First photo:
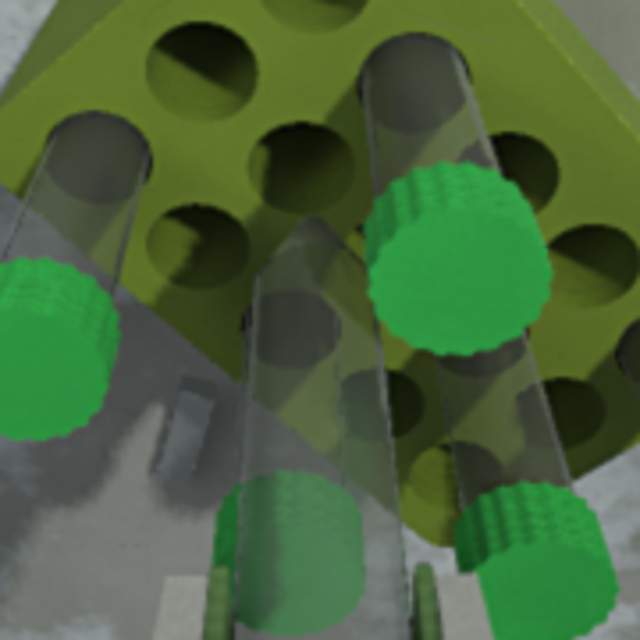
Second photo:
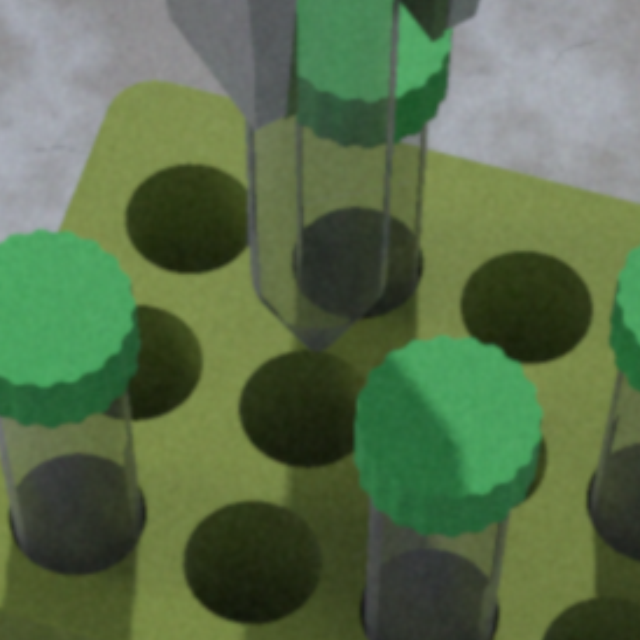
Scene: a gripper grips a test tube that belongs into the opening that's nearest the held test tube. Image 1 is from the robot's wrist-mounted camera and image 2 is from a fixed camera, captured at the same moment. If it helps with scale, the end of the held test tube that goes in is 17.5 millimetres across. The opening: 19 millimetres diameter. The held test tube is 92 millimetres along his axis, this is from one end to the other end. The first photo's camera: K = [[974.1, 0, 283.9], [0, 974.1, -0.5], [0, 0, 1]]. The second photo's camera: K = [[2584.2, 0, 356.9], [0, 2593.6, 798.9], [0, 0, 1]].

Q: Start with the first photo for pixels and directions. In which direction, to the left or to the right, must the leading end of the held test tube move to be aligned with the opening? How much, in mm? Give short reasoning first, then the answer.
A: Tip at (313, 226), opening at (301, 168)
Gap along the axis ≈ 16.8 mm
Pushed straight in, it lands at (312, 168)
Its miss has a component of 10.3 px to the right
Scale that way ≈ 5.75 px/mm
Offset = 10.3 / 5.75 = 1.8 mm
So: left, 1.8 mm
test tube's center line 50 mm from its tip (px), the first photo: (319, 498)
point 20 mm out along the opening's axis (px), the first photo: (302, 239)
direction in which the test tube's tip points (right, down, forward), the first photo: [0.01, -0.39, 0.92]
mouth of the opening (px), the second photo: (306, 408)
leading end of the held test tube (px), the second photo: (317, 337)
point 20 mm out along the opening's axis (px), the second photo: (306, 329)
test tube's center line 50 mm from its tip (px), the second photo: (320, 101)
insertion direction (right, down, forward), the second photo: [-0.02, 0.38, 0.93]
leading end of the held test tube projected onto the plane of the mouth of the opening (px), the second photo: (317, 402)
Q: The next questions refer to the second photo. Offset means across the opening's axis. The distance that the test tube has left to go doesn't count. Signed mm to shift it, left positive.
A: 1.5 mm
